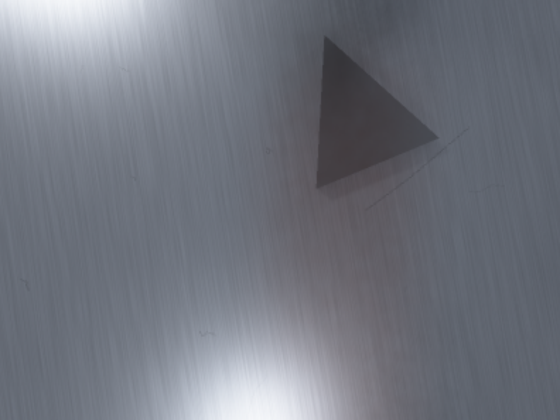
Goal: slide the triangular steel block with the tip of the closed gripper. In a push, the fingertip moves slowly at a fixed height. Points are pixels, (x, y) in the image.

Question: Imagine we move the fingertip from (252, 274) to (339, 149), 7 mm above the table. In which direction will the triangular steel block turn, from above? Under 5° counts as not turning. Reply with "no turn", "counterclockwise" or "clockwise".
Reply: no turn
